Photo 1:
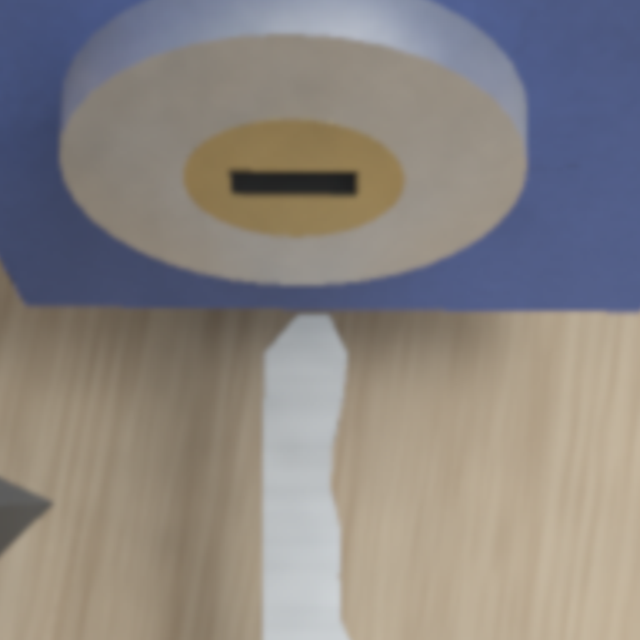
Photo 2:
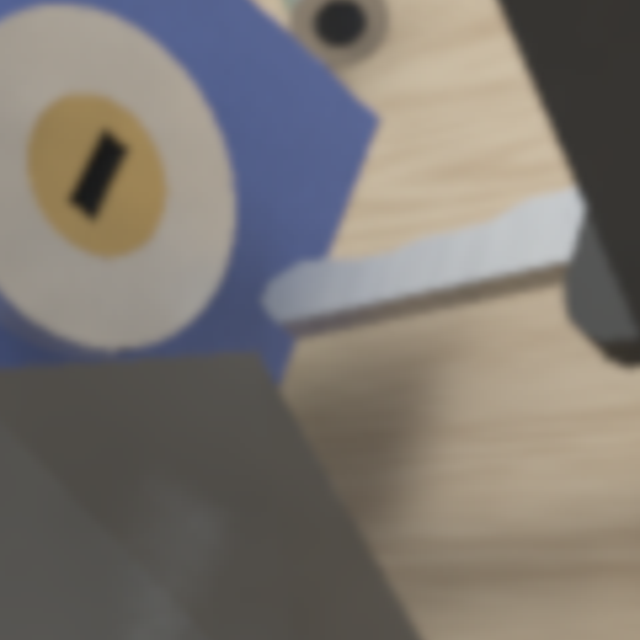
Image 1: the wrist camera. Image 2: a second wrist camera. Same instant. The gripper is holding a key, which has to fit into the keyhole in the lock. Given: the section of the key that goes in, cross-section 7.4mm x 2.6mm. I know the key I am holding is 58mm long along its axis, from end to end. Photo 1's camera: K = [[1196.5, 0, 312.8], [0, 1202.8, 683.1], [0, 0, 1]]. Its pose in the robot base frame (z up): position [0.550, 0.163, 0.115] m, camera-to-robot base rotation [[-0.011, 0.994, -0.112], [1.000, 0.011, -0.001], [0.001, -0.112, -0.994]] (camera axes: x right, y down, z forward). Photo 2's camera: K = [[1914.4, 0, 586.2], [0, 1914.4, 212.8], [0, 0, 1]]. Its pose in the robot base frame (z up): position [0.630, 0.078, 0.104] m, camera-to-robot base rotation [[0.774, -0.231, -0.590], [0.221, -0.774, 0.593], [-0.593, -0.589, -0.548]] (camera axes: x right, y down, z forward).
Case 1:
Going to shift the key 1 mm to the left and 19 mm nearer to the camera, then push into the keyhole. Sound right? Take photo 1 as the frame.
No. Swing the key's rear end 4.6° nearer to the camera, pivoting on its tip. Then make that move, and slide it straight in.

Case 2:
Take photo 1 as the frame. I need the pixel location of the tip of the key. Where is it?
[313, 320]

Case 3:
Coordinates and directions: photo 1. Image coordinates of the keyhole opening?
[293, 182]

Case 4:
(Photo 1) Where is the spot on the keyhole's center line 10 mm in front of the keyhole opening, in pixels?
[291, 342]

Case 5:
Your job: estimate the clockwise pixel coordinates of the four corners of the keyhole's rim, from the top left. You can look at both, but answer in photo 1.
[228, 169], [359, 170], [357, 196], [231, 195]

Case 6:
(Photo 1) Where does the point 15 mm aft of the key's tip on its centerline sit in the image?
[313, 516]

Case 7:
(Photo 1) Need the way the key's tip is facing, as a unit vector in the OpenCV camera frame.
[0.00, -1.00, 0.03]

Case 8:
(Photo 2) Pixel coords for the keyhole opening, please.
[98, 174]

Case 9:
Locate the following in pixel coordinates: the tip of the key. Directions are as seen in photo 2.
[275, 301]

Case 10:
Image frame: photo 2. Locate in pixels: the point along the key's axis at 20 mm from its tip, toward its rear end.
[461, 259]

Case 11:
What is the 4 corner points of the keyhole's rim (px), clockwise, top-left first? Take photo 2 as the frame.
[103, 125], [130, 148], [94, 224], [65, 201]

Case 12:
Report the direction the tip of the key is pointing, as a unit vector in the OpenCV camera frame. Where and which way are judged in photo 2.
[-0.82, 0.19, 0.54]

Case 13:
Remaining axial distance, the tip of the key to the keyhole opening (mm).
0 mm

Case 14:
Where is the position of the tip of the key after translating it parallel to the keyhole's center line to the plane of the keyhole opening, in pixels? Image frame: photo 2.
[273, 302]

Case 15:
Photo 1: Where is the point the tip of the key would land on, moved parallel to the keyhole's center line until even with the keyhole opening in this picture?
[313, 317]

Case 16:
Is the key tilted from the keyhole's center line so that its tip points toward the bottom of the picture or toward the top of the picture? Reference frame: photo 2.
up

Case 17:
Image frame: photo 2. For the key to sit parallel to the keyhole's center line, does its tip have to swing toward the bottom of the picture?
yes

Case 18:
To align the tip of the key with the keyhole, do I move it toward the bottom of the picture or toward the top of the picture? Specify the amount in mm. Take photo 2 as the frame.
14 mm up

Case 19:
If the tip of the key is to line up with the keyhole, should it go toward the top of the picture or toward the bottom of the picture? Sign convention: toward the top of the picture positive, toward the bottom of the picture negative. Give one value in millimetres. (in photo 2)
14
